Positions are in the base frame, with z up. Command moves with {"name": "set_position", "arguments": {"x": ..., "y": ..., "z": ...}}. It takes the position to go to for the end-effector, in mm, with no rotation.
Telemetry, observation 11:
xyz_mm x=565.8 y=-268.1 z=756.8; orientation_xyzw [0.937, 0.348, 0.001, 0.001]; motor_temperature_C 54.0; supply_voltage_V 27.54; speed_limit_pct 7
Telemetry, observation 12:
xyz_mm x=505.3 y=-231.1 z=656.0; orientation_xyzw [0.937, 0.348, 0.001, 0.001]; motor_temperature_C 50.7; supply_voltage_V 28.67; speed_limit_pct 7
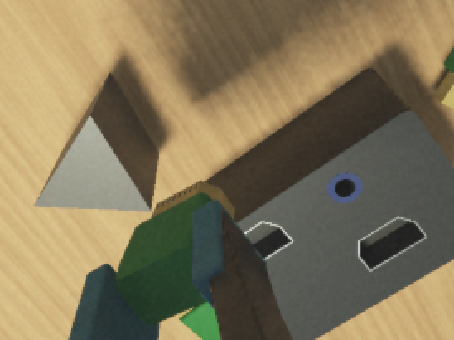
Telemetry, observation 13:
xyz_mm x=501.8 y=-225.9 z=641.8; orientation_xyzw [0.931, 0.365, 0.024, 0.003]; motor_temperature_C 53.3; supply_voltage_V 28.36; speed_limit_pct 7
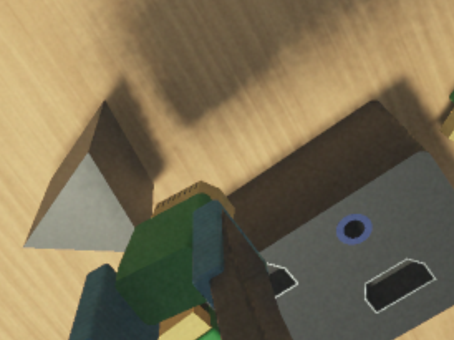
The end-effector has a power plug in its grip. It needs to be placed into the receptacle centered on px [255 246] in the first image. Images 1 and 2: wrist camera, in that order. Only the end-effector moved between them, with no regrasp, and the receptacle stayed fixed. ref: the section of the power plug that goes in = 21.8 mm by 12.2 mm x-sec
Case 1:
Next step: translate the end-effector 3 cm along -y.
{"name": "set_position", "arguments": {"x": 501.8, "y": -255.9, "z": 641.8}}
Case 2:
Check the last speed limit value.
7%
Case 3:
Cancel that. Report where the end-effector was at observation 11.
x=565.8 y=-268.1 z=756.8
